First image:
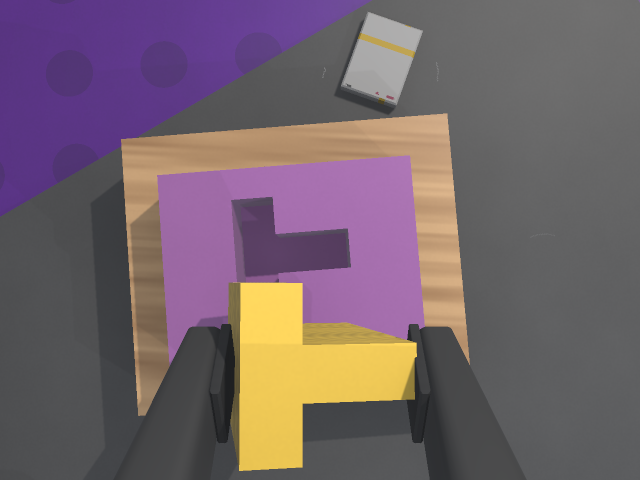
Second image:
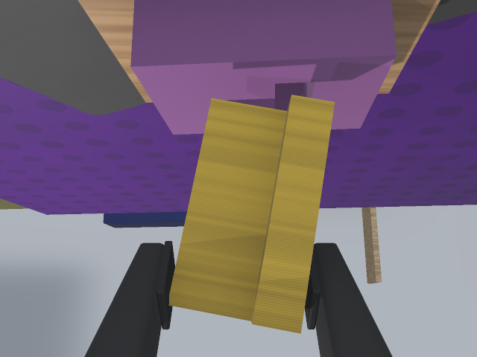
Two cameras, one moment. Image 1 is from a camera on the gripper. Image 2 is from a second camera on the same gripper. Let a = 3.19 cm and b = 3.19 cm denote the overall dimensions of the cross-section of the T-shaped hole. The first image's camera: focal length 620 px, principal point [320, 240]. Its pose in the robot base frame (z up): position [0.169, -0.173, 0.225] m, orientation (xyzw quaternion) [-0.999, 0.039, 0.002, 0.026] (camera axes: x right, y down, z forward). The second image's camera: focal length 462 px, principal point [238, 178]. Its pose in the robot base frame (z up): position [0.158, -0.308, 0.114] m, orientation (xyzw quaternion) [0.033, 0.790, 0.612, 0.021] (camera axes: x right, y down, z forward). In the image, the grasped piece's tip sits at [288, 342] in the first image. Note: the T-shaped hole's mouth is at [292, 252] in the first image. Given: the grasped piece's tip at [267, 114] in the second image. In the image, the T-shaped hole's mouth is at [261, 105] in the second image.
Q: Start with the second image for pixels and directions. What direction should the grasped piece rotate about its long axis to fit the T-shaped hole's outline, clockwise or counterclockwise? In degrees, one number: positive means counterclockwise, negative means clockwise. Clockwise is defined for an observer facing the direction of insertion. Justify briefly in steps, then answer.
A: Across its tip, its midline runs from [212, 105] to [323, 124]
Matched to the T-shaped hole, that would run from [212, 106] to [324, 122]
So it's rolled about 4° clockwise
So: +4

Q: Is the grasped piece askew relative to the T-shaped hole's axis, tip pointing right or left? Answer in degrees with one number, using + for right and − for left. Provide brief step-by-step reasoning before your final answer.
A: Tip at [267, 114]
50 mm back along its center line: [233, 300]
If it were straight, that would be at [272, 304]
The difference has a component of 38.3 px left
At about 4.05 px/mm, that's 38.3 / 4.05 = 9.5 mm
Its rear end leans asin(9.5 / 50) = 11° that way, so its tip points right
So: +11

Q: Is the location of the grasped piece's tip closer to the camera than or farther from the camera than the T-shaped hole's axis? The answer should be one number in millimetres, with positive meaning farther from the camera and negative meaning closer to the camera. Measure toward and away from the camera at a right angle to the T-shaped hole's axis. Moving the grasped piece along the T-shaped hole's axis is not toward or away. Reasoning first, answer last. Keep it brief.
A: Tip at [267, 114], T-shaped hole at [261, 105]
Gap along the axis ≈ 12.8 mm
Pushed straight in, it lands at [266, 72]
Its miss has a component of 33.3 px closer to the camera
Scale that way ≈ 1.42 px/mm
Offset = 33.3 / 1.42 = 23.5 mm
So: -23.5

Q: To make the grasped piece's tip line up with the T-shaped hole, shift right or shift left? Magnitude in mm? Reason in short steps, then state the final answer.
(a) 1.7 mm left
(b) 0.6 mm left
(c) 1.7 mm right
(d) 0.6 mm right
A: Tip at [267, 114], T-shaped hole at [261, 105]
Gap along the axis ≈ 12.8 mm
Pushed straight in, it lands at [266, 72]
Its miss has a component of 5.5 px right
Scale that way ≈ 3.29 px/mm
Offset = 5.5 / 3.29 = 1.7 mm
So: a
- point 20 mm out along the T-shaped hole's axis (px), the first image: [288, 249]
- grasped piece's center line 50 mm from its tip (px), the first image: [326, 370]
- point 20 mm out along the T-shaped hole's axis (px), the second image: [263, 164]
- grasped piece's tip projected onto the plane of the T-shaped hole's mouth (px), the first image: [291, 337]
